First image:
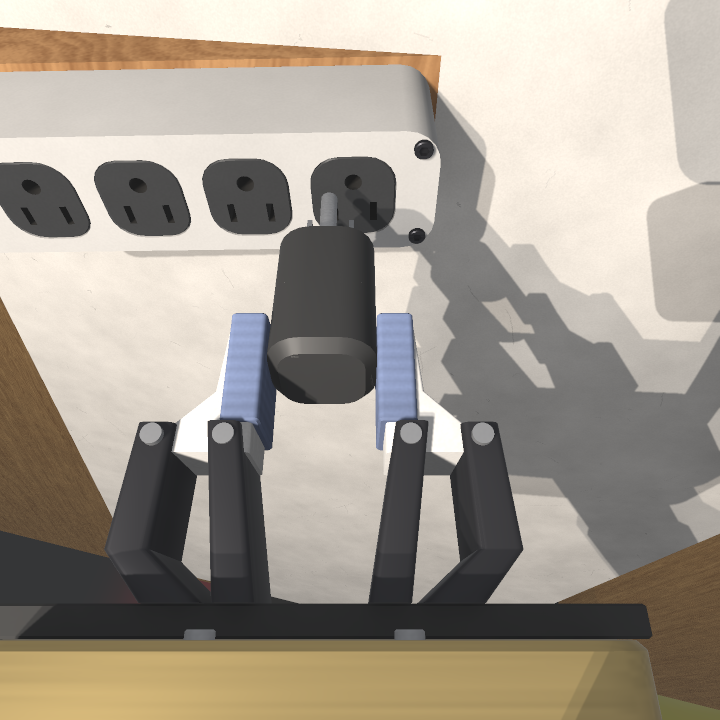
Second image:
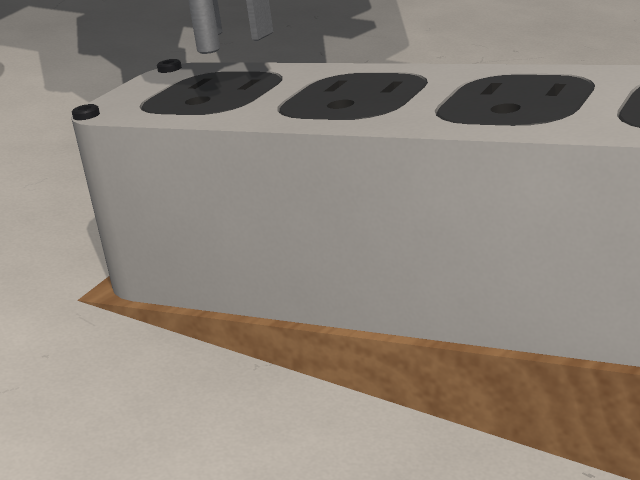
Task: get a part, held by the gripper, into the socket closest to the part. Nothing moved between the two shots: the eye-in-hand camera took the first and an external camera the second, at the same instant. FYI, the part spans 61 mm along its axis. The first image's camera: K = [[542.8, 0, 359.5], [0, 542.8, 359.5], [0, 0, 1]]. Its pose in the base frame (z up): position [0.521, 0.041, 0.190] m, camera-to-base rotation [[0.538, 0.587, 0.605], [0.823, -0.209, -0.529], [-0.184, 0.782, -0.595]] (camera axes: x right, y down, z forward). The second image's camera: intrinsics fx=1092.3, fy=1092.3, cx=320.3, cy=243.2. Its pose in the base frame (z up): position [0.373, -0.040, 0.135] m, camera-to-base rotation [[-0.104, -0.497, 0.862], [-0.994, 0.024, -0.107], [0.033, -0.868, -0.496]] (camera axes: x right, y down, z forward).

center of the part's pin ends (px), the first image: (330, 214)
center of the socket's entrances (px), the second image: (212, 91)
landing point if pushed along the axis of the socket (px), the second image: (233, 96)
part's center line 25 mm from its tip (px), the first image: (327, 272)
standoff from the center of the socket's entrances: 11 mm
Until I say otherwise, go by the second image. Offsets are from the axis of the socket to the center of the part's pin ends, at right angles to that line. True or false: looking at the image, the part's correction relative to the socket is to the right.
False
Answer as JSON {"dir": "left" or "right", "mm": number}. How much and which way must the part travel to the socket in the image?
{"dir": "left", "mm": 4}
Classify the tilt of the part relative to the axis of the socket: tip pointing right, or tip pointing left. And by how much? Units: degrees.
1° left
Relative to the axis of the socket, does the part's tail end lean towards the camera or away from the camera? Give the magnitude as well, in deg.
1° away
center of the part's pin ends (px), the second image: (224, 43)
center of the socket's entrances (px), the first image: (353, 198)
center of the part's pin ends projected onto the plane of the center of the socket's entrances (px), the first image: (331, 191)
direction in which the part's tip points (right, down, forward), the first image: [0.00, -0.81, 0.59]
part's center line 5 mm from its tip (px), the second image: (220, 19)
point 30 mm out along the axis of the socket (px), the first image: (353, 262)
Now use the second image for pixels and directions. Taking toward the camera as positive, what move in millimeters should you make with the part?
-6 mm
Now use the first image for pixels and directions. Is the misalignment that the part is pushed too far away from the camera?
No
